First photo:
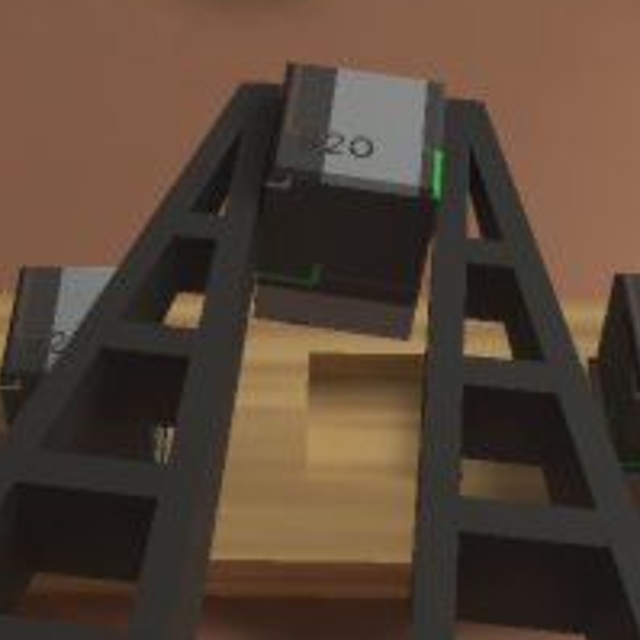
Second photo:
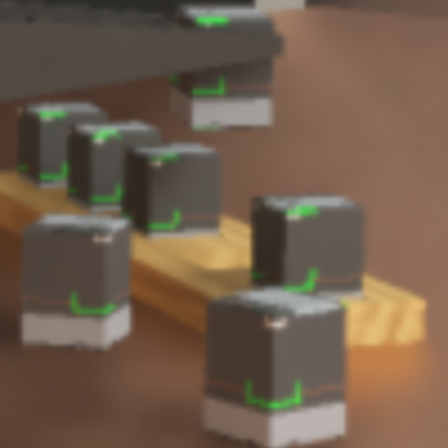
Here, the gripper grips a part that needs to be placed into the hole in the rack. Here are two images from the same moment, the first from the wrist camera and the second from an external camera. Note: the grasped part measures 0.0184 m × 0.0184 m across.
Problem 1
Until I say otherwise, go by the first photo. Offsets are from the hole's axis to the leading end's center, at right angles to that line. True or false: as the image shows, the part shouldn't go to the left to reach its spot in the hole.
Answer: True
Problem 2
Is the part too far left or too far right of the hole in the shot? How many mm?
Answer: Left, 6.7 mm
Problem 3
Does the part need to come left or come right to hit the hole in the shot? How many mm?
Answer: Right, 6.7 mm
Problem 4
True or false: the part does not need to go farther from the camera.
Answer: False
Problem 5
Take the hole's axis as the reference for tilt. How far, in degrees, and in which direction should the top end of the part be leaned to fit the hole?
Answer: 4° to the left
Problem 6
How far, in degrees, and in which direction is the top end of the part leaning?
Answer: 4° to the right
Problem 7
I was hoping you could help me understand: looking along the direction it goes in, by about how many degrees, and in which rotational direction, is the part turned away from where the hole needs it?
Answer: 6° clockwise
